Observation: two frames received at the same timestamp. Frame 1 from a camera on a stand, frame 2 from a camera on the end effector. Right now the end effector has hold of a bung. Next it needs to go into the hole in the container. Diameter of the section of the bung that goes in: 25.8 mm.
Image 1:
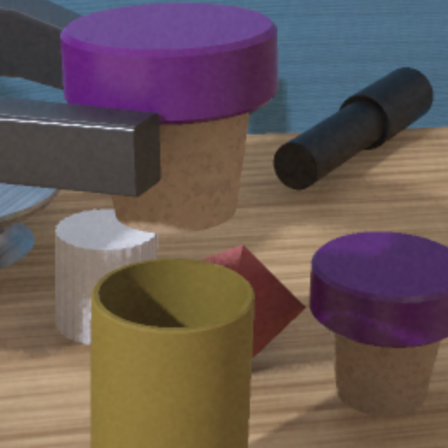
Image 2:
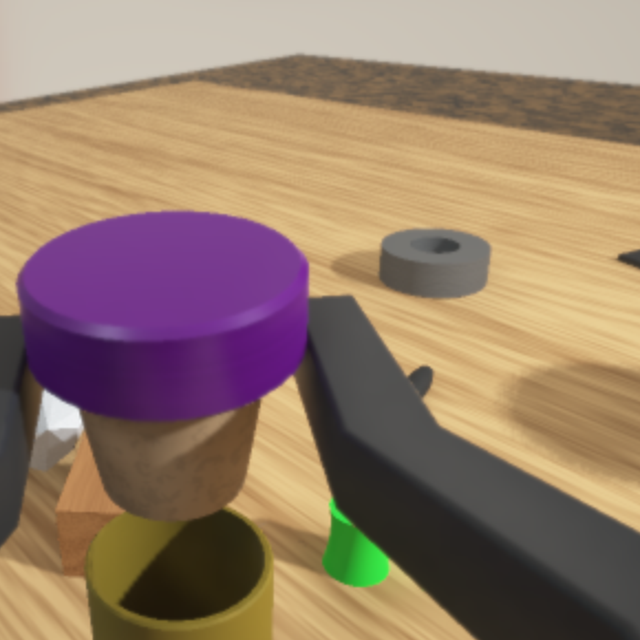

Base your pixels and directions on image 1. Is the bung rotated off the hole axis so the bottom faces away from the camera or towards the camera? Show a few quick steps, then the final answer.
If it were straight, the bung would be seen about 67° from end-on
It's seen about 69° from end-on
Its tail end leans 69 - 67 = 2° away from the camera, so its bottom points towards the camera
So: towards
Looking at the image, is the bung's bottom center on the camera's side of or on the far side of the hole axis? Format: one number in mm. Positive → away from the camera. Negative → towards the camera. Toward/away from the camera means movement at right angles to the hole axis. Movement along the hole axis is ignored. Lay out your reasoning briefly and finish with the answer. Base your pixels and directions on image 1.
Image 1: bottom at (176, 210), hole at (173, 292)
Image 2: bottom at (173, 471), hole at (178, 555)
Let g be the gap along the axis, d the offset away from image 1's camera, and s the offset to the right in image 1
s ≈ 0.1 mm
In image 1 it looks 13.9 mm out along the axis: 0.89 g + 0.45 d = 13.9
In image 2 it looks 0.0 mm across the axis (right is positive): -0.9 d - 0.43 s = 0.0
Solving: g = 15.6 mm, d = 0.0 mm
So: 0.0
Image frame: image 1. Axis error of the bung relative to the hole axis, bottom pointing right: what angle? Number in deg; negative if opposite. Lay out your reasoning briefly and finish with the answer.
Bottom at (176, 210)
30 mm back along its center line: (170, 42)
If it were straight, that would be at (180, 44)
The difference has a component of 9.9 px left
At about 6.0 px/mm, that's 9.9 / 6.0 = 1.6 mm
Its tail end leans asin(1.6 / 30) = 3° that way, so its bottom points right
So: 3
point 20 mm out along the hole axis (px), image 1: (176, 186)
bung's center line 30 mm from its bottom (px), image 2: (162, 283)
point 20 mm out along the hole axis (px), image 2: (172, 445)
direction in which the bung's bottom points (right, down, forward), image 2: [0.06, 0.87, 0.49]
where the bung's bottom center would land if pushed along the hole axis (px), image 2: (178, 555)
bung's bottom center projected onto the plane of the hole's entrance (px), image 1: (174, 292)
